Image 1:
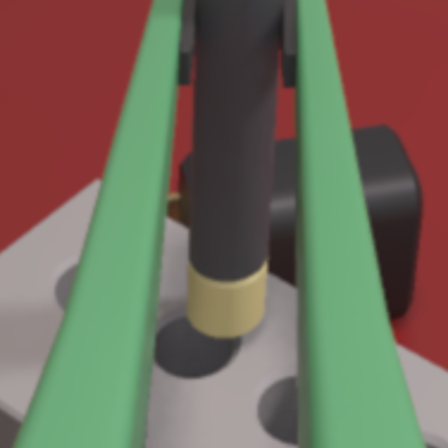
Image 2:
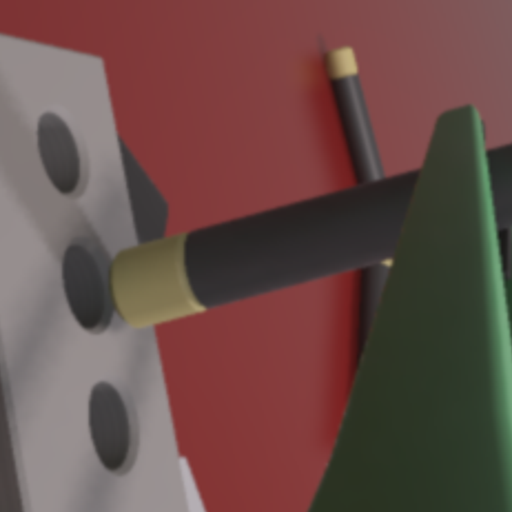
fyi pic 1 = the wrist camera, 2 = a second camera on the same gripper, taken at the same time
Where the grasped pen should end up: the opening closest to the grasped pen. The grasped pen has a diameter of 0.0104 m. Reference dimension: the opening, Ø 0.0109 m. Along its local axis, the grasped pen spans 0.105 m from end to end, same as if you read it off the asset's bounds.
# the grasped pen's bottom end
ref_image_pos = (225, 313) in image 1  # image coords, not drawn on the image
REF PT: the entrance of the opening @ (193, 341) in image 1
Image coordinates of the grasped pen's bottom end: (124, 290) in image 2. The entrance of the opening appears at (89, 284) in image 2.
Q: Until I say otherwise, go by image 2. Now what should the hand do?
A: Shift the grasped pen 1.8 mm up in the image and 4.6 mm towards the camera. Then guide it straight in.
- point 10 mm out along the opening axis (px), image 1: (195, 285)
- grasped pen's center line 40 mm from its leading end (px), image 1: (236, 69)
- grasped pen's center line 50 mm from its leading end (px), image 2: (493, 189)
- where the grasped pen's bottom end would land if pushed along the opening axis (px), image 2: (108, 294)
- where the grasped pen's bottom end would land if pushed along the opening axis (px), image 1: (224, 325)
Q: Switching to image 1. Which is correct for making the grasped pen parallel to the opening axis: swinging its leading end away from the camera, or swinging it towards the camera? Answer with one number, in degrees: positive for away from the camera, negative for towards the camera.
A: 1
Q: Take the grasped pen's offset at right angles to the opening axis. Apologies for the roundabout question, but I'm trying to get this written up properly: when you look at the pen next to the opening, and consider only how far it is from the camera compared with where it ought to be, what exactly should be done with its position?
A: Move it closer to the camera
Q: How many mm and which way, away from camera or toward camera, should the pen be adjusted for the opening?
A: 2.8 mm toward the camera.
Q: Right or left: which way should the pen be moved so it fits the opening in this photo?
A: left
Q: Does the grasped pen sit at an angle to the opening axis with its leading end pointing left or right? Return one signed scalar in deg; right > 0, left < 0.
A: 0
